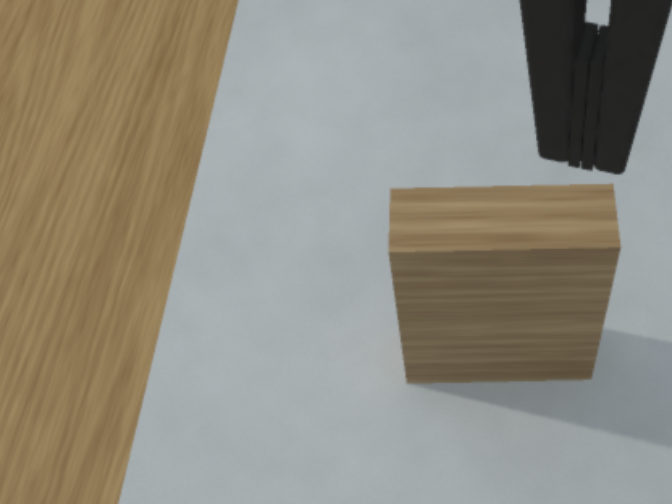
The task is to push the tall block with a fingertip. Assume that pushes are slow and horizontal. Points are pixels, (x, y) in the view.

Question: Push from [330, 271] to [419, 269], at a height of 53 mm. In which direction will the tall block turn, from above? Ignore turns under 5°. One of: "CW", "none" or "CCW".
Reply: none
